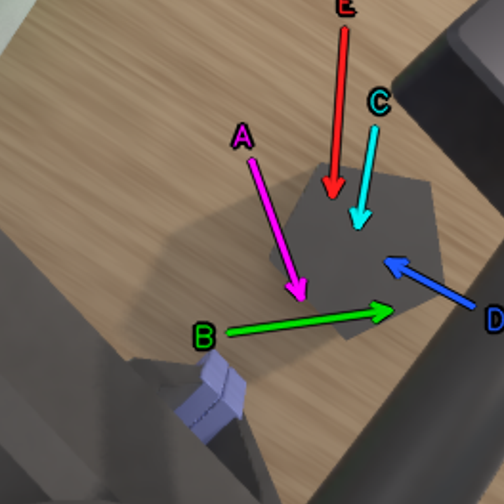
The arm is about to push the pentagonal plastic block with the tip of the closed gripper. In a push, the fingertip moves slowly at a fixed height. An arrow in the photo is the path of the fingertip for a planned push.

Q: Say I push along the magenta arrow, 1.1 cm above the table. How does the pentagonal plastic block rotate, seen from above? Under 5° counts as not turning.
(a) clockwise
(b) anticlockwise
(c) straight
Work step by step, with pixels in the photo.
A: The push goes from (251, 160) to (300, 297).
In the photo, it goes mostly down.
The center of mass is at (357, 244).
The push's line passes left of the center of mass.
Pushing down, left of the center of mass, turns it counterclockwise.
Answer: b
